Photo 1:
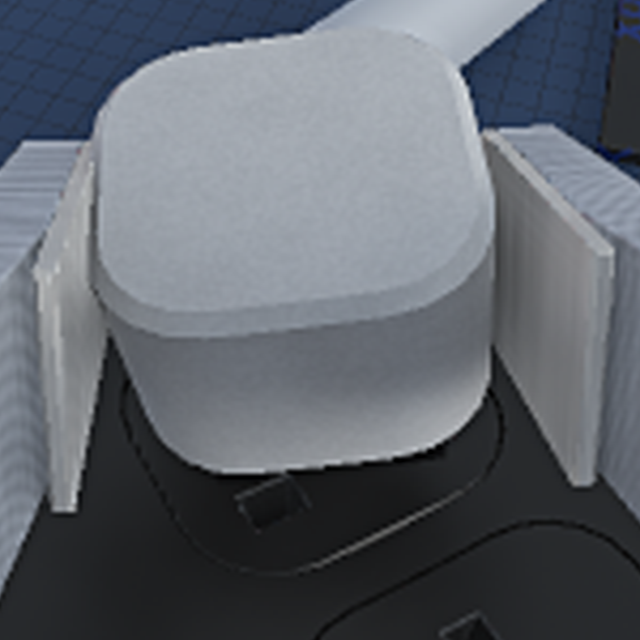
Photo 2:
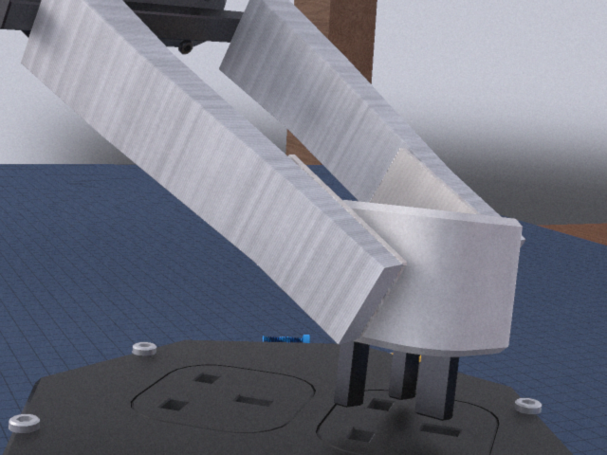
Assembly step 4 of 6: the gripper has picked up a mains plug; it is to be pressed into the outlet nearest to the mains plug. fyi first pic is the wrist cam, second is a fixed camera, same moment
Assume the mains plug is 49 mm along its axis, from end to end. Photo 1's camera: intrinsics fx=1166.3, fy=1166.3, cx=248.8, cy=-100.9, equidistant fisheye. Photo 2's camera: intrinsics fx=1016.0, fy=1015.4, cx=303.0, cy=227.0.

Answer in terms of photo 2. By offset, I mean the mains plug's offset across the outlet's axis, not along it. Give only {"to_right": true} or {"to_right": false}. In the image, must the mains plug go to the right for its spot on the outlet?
{"to_right": true}
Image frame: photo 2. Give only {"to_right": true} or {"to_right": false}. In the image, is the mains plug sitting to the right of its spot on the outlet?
{"to_right": false}
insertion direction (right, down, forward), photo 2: [-0.06, 0.98, 0.18]
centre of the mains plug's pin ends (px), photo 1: (325, 396)
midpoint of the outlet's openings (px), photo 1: (312, 413)
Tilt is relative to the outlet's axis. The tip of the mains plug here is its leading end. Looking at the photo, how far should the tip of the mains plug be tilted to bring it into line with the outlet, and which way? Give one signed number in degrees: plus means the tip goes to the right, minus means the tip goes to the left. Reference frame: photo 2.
2°
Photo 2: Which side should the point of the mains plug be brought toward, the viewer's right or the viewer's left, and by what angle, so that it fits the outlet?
The viewer's right, 2°
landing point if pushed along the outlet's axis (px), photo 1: (323, 413)
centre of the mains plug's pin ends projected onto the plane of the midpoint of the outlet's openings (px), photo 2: (405, 426)
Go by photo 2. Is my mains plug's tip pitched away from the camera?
No.
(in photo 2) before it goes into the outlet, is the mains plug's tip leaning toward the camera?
yes
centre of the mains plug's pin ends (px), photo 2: (407, 409)
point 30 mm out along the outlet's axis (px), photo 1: (324, 273)
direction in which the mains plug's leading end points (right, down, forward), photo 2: [-0.11, 0.99, 0.03]
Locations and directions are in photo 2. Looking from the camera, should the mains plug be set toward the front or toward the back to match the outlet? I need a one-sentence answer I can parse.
It should be set toward the back.
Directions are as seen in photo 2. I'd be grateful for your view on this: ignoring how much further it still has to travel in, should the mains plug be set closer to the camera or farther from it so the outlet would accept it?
farther
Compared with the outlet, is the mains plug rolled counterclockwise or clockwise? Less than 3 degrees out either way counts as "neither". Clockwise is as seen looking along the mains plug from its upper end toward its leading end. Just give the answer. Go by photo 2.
clockwise
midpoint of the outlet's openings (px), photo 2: (409, 424)
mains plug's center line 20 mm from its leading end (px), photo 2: (416, 327)
